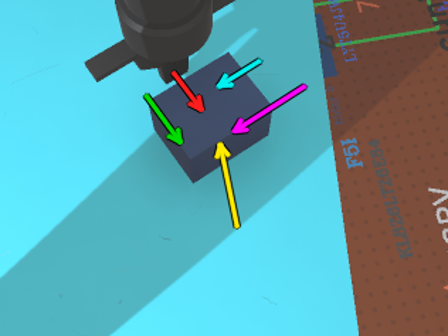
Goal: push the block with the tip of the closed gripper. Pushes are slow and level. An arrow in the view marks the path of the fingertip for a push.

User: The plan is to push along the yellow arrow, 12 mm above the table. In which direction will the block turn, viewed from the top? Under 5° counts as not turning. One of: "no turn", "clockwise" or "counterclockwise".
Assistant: no turn
